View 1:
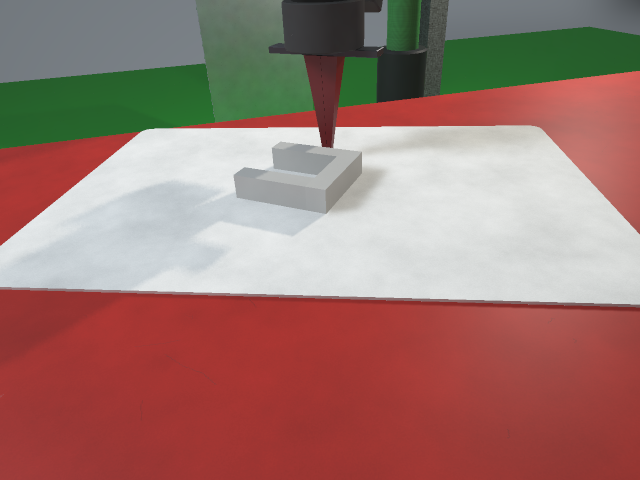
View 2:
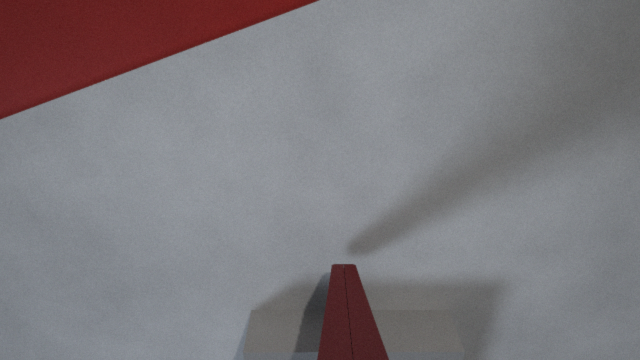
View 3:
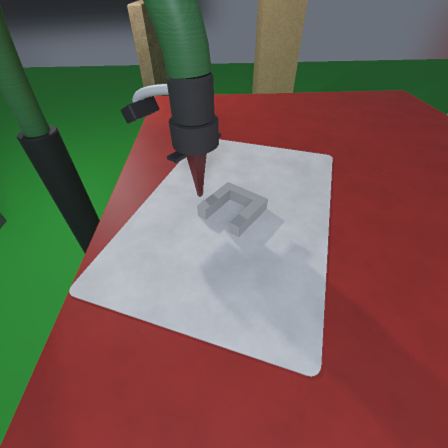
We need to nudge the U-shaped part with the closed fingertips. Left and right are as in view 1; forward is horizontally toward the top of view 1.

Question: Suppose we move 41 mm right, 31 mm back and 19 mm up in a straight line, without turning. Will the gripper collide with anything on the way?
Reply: No
